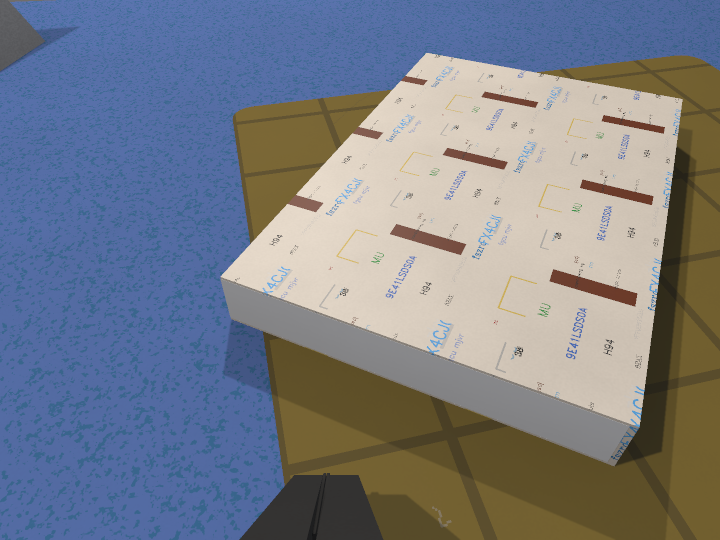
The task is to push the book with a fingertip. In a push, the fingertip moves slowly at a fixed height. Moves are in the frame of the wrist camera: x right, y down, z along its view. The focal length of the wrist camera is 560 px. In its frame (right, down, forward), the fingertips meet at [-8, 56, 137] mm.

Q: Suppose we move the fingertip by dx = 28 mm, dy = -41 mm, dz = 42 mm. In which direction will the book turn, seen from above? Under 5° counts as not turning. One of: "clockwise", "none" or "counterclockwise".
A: none

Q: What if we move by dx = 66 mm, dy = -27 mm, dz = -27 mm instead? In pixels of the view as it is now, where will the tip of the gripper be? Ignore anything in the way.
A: [655, 415]

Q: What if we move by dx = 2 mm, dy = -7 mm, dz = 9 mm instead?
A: [335, 454]

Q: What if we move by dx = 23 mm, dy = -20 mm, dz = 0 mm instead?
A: [421, 413]

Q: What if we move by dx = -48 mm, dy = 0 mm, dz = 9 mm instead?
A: [145, 480]
